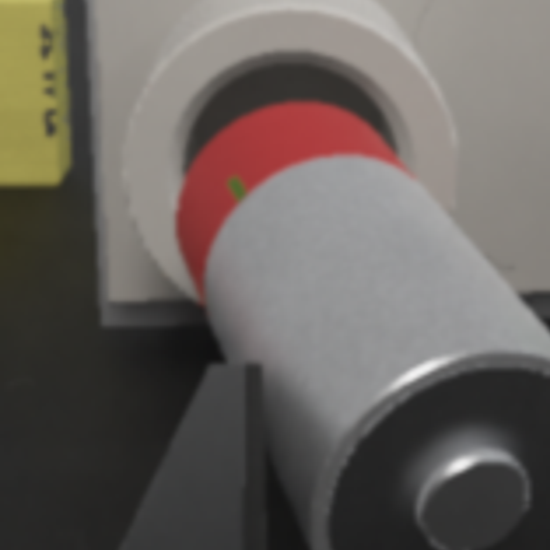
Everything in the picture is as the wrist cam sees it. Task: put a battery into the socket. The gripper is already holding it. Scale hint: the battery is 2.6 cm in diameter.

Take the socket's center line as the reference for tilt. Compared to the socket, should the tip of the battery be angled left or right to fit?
Right.
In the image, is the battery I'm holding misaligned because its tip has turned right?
No
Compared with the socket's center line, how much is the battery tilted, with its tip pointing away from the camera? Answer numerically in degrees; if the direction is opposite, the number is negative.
-11
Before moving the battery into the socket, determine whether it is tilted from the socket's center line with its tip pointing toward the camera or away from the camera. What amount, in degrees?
11° toward
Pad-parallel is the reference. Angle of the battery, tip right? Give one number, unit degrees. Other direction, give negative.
-16
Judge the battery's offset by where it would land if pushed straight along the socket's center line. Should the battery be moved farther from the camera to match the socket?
No
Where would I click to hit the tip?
[287, 209]
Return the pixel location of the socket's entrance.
[291, 172]
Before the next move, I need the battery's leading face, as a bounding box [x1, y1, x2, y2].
[174, 101, 396, 311]
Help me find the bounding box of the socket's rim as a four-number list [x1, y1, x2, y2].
[182, 66, 399, 276]
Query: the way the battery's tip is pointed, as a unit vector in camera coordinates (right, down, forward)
[-0.27, -0.32, 0.91]
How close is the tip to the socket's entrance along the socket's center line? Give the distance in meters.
0.0120 m
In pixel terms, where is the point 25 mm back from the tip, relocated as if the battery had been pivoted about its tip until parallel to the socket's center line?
[293, 289]
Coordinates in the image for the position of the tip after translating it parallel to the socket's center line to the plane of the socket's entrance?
[285, 179]
